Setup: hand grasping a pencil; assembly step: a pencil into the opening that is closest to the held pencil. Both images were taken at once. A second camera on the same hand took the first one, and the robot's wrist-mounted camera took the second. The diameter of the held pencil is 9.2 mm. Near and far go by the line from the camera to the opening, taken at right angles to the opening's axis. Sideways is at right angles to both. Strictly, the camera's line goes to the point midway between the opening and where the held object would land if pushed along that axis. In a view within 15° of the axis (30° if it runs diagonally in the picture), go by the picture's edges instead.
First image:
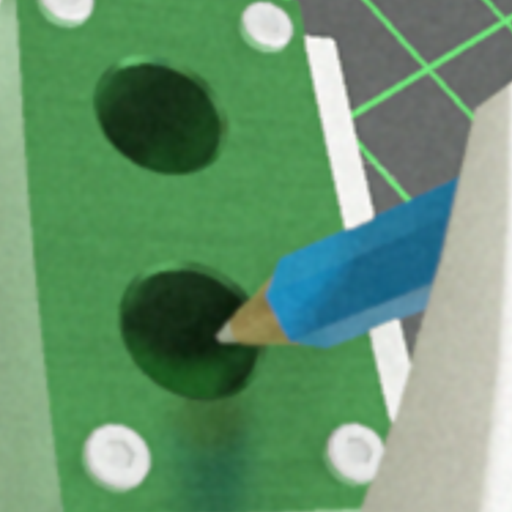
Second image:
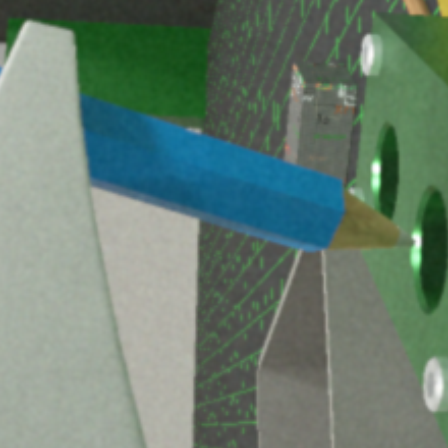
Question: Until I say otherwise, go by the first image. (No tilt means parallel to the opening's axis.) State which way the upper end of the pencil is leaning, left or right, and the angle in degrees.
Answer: Right, 20 degrees
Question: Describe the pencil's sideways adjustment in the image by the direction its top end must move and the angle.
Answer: Left, 20°
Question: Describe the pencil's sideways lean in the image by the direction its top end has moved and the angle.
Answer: Right, 20°
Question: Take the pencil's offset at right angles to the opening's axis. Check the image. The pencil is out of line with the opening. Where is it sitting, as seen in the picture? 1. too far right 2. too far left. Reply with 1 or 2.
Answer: 1
